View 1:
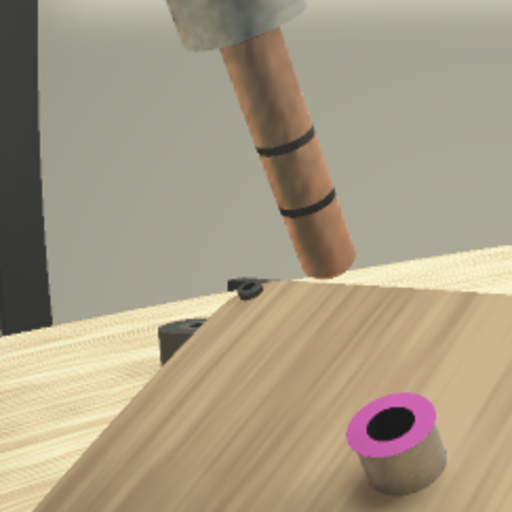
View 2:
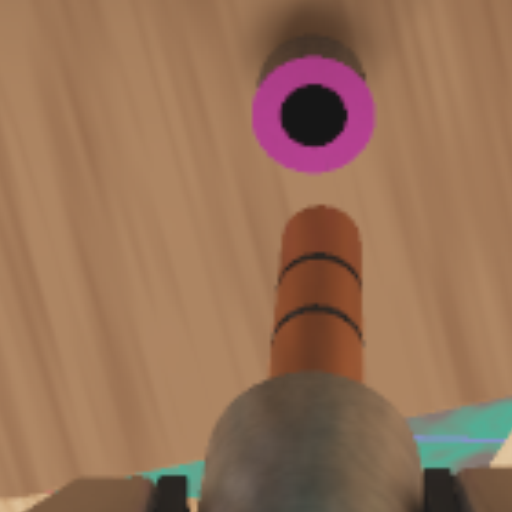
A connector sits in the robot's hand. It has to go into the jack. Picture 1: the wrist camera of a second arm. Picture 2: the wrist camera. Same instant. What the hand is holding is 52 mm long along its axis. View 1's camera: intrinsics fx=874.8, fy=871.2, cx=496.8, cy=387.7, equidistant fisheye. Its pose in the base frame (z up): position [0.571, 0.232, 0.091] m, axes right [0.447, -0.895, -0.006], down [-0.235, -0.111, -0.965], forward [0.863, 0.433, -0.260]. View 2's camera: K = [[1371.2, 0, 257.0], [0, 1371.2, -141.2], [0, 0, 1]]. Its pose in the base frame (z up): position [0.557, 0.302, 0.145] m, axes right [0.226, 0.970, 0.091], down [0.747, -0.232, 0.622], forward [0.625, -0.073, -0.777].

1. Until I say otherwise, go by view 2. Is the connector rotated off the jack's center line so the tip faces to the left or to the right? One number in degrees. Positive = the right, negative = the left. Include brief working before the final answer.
Tip at (321, 236)
30 mm back along its center line: (312, 469)
If it were straight, that would be at (333, 480)
The difference has a component of 19.7 px to the left
At about 16.89 px/mm, that's 19.7 / 16.89 = 1.2 mm
Its back end leans asin(1.2 / 30) = 2° that way, so its tip points to the right
So: 2

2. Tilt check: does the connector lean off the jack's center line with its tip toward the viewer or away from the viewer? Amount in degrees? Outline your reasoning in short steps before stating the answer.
If it were straight, the connector would be seen about 28° from end-on
It's seen about 26° from end-on
Its back end leans 28 - 26 = 2° toward the viewer, so its tip points away from the viewer
So: Away, 2°

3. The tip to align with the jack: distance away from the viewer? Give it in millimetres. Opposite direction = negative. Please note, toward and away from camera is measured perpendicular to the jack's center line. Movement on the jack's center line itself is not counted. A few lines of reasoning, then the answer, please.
View 2: tip at (321, 236), jack at (313, 115)
View 1: tip at (332, 268), jack at (390, 424)
Let g be the gap along the axis, d the offset away from view 2's camera, and s the offset to the right in view 2
s ≈ 0.2 mm
In view 2 it looks 9.6 mm out along the axis: 0.39 g + 0.92 d = 9.6
In view 1 it looks 18.9 mm out along the axis: 0.78 g + 0.37 d + 0.51 s = 18.9
Solving: g = 24.0 mm, d = 0.3 mm
So: -0.3
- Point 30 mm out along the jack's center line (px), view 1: (314, 224)
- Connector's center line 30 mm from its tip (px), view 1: (244, 23)
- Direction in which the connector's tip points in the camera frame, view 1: [0.19, 0.73, 0.66]
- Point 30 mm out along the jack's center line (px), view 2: (320, 271)
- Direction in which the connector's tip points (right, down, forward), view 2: [0.06, -0.19, 0.98]
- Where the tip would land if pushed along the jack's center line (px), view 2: (315, 119)
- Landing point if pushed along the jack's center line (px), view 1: (391, 421)

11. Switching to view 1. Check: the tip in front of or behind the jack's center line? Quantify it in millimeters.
Behind, 0.4 mm
